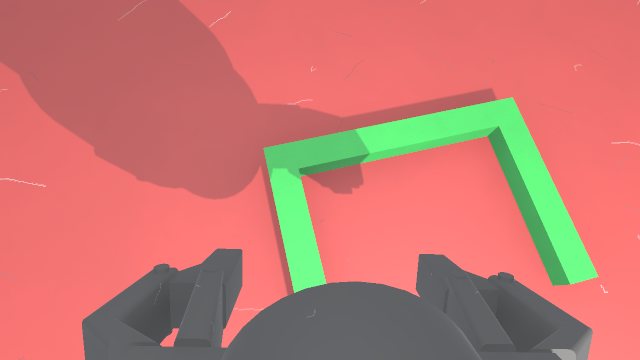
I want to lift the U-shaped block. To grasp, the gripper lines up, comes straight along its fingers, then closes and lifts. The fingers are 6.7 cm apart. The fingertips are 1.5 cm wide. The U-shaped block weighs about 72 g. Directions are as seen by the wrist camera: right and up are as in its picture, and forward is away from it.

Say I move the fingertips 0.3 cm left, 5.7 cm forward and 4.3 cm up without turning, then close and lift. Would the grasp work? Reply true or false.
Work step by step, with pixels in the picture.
Open fingertips: [259, 162] and [382, 166]
Their height above the table: 2.1 cm
Way in: clear.
Between the pads: nothing. They close 0.4 cm short of it.
Answer: false

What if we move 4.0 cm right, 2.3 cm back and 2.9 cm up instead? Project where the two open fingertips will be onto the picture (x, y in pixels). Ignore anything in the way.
[354, 195] and [561, 201]

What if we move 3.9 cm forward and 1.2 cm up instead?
[259, 223] and [395, 227]

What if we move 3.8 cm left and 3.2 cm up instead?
[142, 185] and [319, 190]

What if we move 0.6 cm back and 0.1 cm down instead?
[239, 273] and [421, 278]

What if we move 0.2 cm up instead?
[242, 262] and [417, 266]

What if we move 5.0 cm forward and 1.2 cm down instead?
[263, 267] and [391, 270]

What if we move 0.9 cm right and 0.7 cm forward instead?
[267, 263] and [433, 268]
